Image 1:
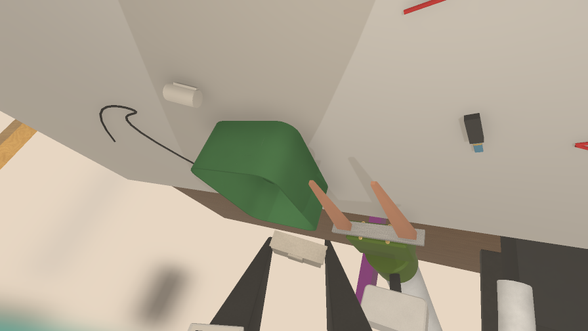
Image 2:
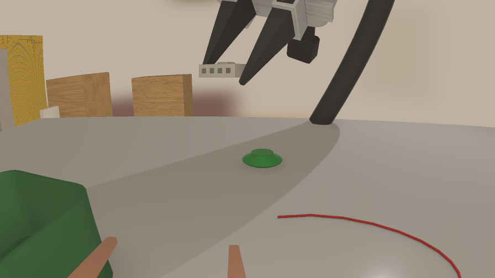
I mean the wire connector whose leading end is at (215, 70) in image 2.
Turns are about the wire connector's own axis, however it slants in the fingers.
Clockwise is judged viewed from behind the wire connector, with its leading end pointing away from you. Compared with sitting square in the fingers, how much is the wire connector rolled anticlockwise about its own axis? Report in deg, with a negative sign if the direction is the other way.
-14.1

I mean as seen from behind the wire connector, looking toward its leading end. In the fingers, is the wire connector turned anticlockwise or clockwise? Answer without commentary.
clockwise
